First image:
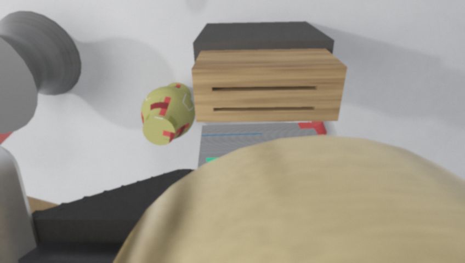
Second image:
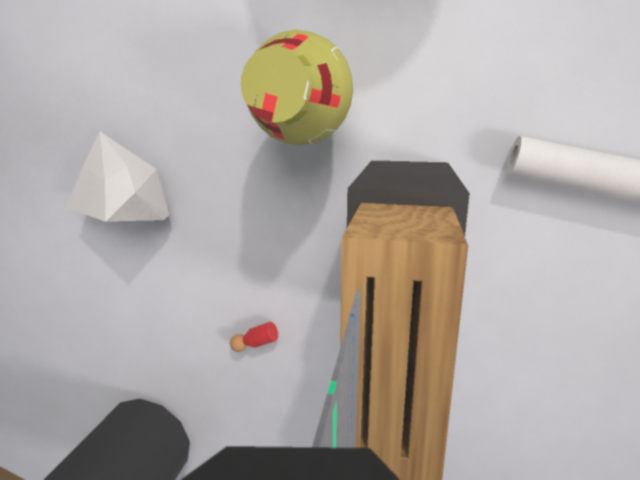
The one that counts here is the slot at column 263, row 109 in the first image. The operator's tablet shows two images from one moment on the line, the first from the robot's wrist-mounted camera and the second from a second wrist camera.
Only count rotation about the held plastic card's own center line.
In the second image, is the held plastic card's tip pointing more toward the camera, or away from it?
away
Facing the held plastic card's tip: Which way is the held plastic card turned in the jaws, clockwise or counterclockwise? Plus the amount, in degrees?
0.0°
